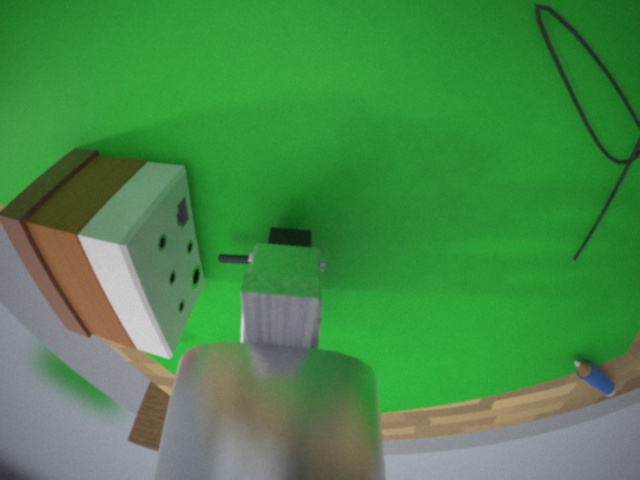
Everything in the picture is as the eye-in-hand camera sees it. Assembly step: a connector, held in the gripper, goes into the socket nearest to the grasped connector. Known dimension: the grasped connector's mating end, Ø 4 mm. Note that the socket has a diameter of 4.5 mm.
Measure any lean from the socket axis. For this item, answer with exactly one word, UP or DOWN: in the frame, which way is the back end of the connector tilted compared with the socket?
UP
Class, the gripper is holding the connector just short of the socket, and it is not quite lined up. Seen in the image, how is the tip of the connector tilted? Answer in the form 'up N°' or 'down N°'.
down 7°
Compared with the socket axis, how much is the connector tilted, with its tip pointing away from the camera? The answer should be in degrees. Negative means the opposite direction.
4
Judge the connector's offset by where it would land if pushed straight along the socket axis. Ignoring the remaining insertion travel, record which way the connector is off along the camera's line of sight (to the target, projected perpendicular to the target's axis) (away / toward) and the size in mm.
Toward, 2.0 mm
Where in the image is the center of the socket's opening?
(189, 247)
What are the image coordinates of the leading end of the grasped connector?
(219, 258)
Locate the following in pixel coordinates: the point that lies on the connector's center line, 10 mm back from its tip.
(239, 259)
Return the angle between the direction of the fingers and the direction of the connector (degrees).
86°
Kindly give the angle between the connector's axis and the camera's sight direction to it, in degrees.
69°
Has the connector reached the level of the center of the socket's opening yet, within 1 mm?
No
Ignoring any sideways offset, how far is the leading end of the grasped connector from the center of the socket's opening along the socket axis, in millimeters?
16.3 mm
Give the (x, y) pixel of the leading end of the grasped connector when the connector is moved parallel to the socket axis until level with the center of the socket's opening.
(187, 252)
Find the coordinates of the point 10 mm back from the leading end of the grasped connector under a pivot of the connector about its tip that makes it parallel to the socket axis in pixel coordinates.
(239, 262)
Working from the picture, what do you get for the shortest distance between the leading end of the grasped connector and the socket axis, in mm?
3.1 mm
